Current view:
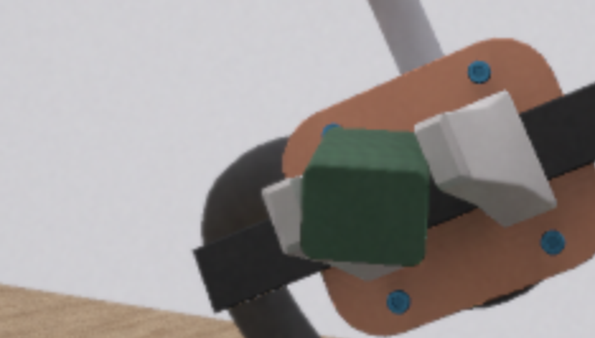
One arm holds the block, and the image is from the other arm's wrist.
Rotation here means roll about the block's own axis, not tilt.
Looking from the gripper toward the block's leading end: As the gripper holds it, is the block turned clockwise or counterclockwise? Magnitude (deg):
27° counterclockwise
